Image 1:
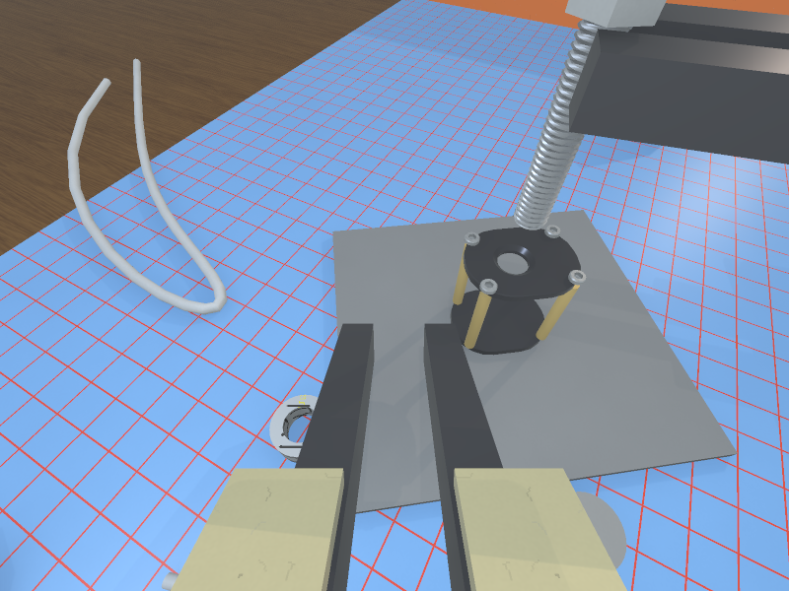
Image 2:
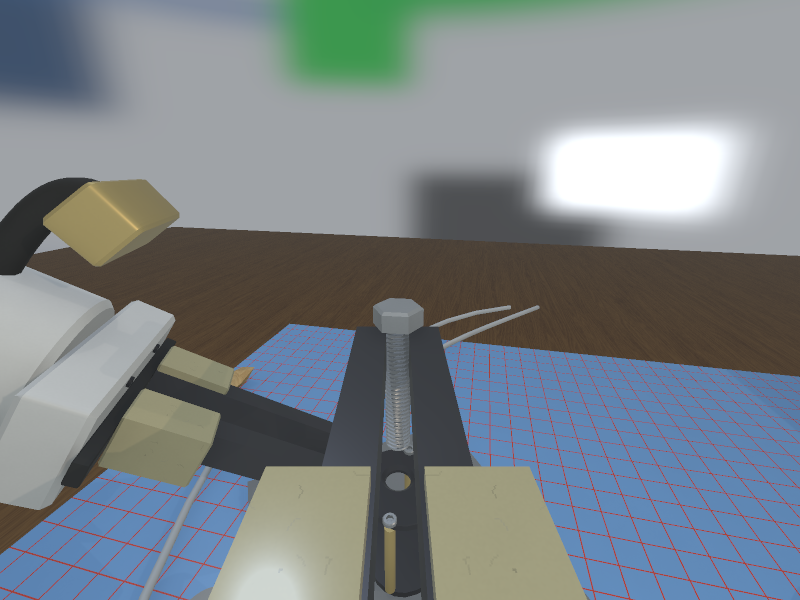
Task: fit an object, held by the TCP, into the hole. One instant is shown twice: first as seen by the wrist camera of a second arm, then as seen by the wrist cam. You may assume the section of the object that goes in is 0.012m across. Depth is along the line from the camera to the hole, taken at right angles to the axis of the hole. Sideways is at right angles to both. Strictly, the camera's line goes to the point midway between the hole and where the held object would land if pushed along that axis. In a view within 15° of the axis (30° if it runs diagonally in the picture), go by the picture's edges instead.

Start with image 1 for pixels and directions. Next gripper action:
It's lined up and straight, so slide it straight in.
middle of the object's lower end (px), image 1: [529, 219]
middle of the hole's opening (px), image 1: [514, 259]
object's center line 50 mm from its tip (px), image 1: [586, 71]
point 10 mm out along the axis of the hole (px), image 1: [520, 242]
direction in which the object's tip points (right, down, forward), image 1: [-0.01, 0.59, 0.81]
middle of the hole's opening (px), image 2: [398, 477]
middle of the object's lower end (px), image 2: [398, 442]
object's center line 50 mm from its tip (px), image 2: [398, 351]
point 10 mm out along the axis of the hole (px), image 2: [398, 461]
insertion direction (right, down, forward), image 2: [0.00, 0.94, 0.34]
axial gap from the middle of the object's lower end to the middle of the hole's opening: 22 mm
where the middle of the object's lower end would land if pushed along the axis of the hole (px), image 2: [397, 477]
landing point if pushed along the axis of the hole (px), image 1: [513, 259]
